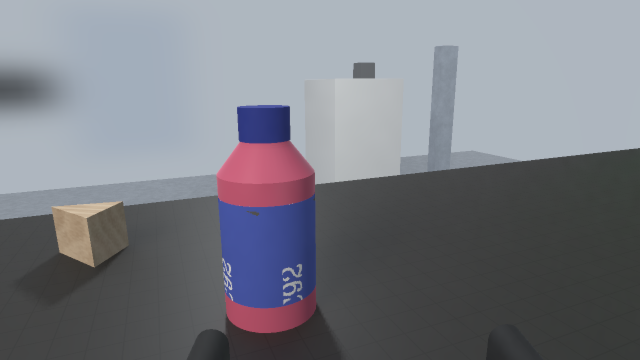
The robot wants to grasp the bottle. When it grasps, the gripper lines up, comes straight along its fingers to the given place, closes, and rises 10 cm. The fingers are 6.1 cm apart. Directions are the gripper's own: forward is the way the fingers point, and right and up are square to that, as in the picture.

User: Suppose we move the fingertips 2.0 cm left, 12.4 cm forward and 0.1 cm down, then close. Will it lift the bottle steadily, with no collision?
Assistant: No.

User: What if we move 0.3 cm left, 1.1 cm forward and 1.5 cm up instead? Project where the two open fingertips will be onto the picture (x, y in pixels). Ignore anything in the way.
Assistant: (225, 271) and (460, 268)

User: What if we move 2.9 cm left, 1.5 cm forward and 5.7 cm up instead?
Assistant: (108, 106) and (361, 103)
